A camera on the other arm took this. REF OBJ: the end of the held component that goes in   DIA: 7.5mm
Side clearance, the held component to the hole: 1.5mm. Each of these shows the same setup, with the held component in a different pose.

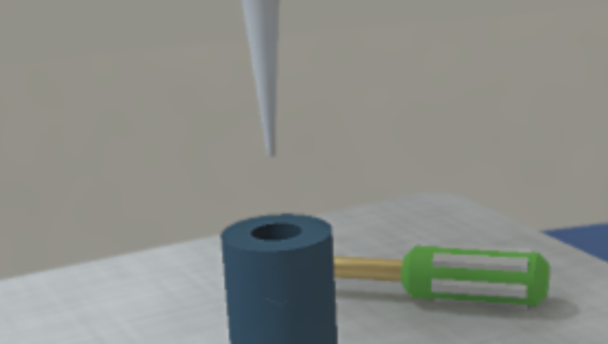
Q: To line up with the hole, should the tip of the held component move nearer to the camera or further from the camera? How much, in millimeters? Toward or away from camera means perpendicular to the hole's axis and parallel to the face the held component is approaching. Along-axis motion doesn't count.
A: 0 mm
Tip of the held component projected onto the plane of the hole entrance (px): [276, 231]
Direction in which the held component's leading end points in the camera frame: [0.06, 0.93, 0.37]

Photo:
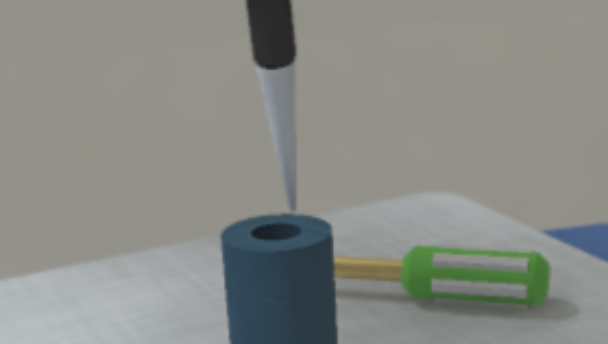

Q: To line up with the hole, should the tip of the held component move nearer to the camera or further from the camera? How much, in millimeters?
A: Nearer, 2 mm
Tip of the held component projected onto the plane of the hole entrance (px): [294, 226]
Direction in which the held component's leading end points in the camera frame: [0.11, 0.83, 0.54]

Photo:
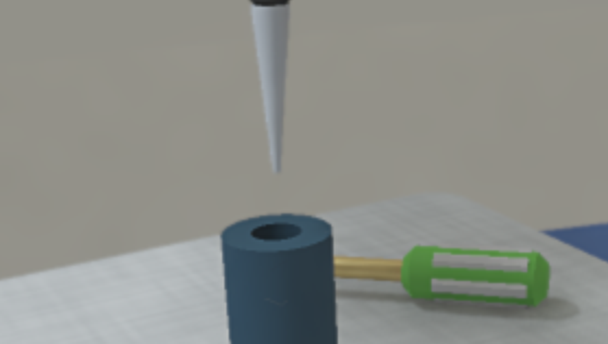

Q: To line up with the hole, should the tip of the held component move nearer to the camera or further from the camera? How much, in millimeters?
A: Further, 3 mm
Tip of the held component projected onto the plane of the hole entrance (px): [281, 236]
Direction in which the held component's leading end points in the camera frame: [0.04, 0.94, 0.33]

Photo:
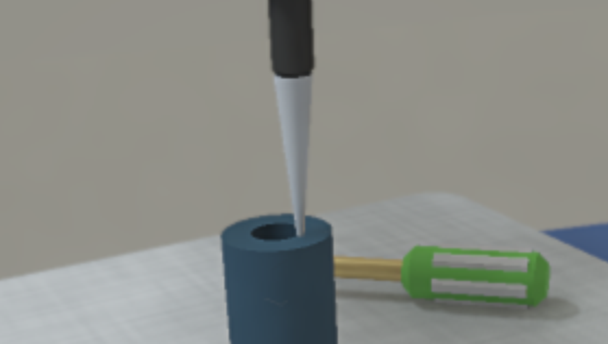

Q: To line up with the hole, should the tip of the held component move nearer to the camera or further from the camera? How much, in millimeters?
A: Further, 3 mm
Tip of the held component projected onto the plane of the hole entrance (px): [300, 235]
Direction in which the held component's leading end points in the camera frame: [0.05, 0.93, 0.36]

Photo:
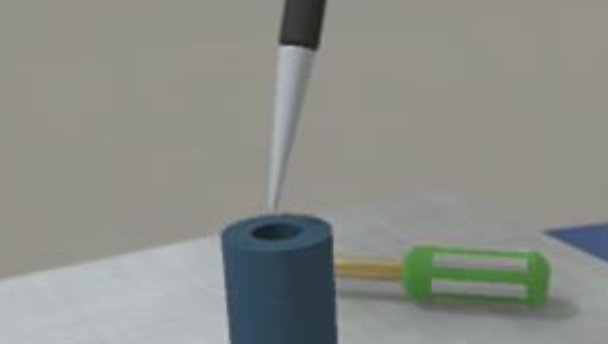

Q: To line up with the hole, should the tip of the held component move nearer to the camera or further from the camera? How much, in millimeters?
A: Further, 1 mm
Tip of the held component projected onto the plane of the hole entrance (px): [273, 233]
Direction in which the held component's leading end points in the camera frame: [-0.16, 0.99, 0.01]

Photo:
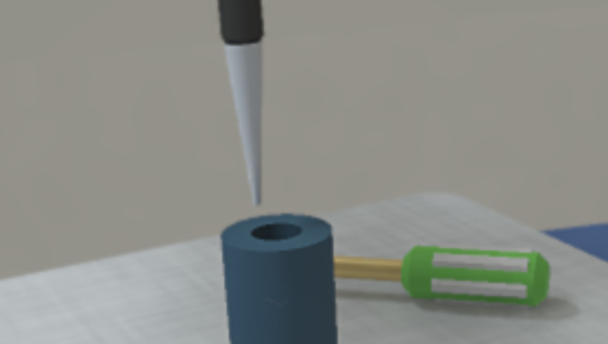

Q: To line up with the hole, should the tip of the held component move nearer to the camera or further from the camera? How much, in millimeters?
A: Further, 1 mm
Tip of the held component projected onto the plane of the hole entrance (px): [259, 235]
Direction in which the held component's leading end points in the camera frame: [0.08, 0.93, 0.36]

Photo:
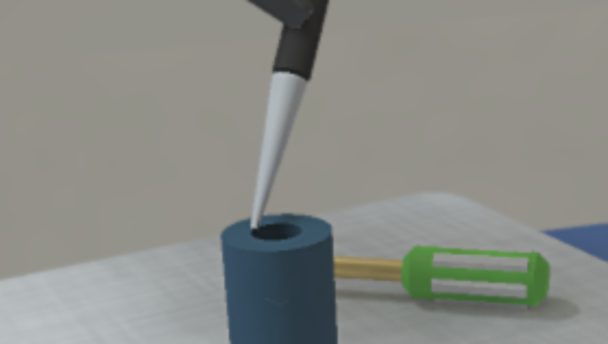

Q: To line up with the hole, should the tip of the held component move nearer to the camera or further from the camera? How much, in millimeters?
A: Nearer, 1 mm
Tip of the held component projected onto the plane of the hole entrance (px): [254, 231]
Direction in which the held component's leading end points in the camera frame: [-0.23, 0.96, -0.15]

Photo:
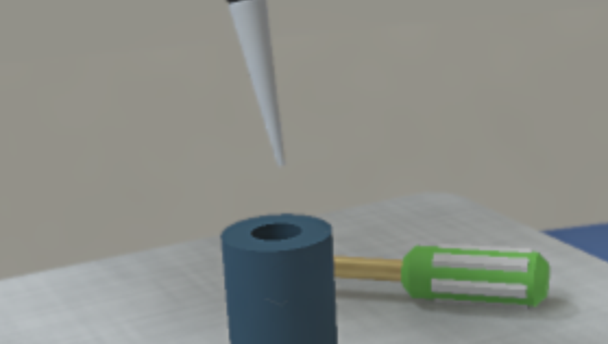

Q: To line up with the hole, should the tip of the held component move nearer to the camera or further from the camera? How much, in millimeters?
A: Further, 1 mm
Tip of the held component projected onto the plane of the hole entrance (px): [286, 233]
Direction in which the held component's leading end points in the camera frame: [0.21, 0.97, 0.13]
